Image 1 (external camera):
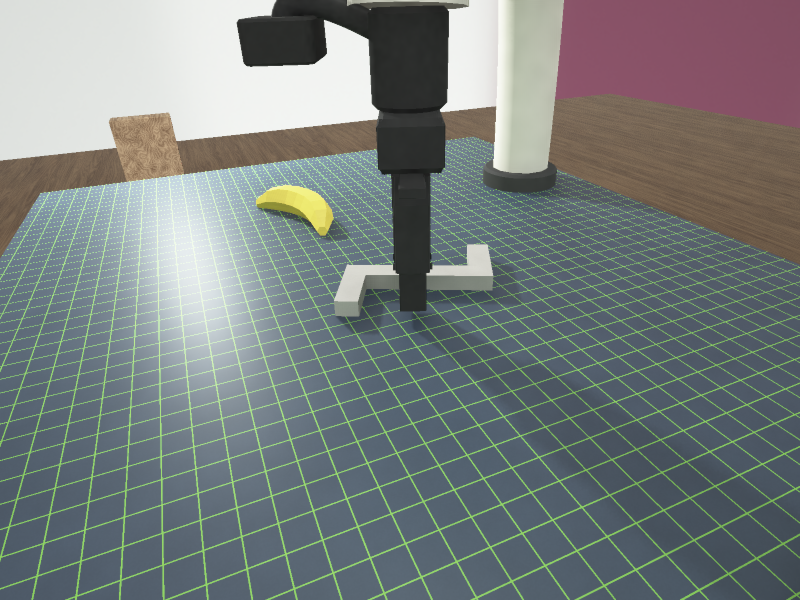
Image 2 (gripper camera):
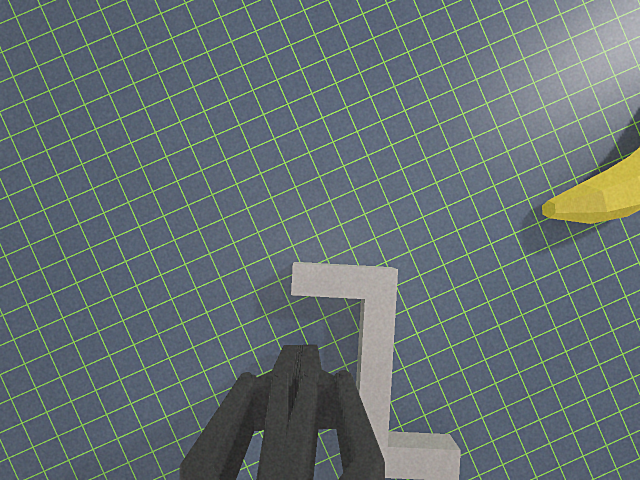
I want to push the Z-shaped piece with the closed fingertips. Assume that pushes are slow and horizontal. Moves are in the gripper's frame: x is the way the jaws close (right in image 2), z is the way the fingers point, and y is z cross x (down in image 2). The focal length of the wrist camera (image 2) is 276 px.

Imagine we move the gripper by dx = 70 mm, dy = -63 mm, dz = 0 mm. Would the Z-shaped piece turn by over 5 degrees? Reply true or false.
true
